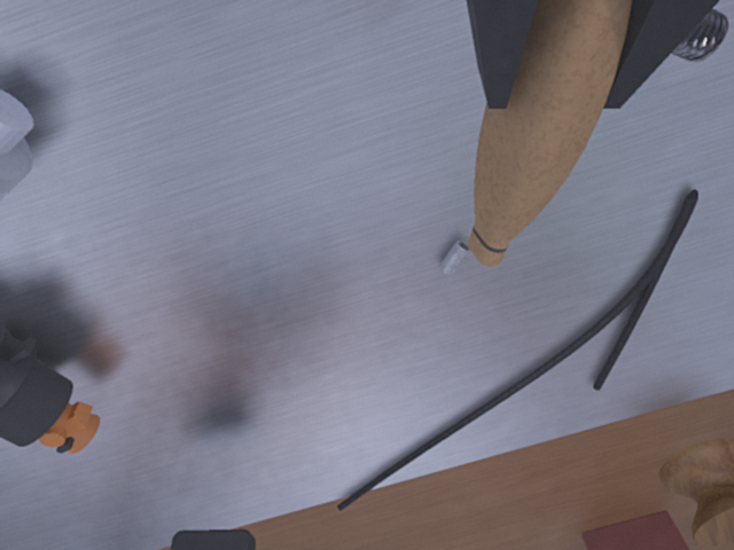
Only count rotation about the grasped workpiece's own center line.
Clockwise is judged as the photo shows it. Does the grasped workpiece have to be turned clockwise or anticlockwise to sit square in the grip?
Clockwise
